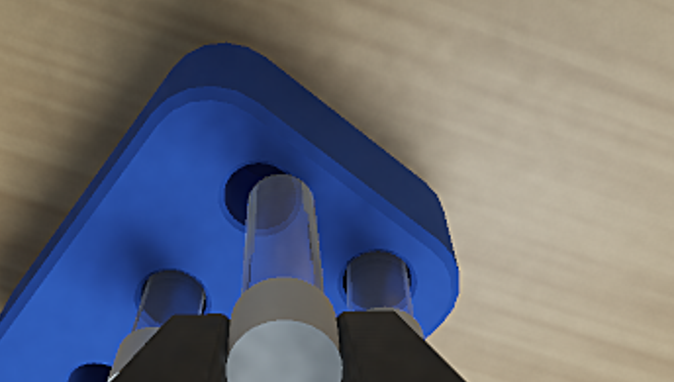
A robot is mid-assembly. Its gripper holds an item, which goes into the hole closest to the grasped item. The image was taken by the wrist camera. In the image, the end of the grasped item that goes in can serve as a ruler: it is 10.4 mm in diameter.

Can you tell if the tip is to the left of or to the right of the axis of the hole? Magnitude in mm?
3.4 mm right
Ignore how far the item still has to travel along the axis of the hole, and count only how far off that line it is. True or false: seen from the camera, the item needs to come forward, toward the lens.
False
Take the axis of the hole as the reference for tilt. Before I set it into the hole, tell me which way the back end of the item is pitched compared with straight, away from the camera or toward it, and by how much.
Toward the camera by 5°
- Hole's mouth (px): [259, 199]
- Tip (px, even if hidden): [281, 204]
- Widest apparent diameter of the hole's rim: 73 px
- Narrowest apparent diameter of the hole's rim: 66 px
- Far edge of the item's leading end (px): [277, 231]
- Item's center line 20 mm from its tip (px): [282, 257]
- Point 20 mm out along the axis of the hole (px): [250, 259]
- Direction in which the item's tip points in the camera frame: [-0.01, -0.48, 0.87]
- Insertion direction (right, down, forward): [0.04, -0.55, 0.83]
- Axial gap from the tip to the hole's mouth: 4.3 mm
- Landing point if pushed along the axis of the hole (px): [282, 192]
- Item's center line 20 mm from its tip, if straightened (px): [275, 267]
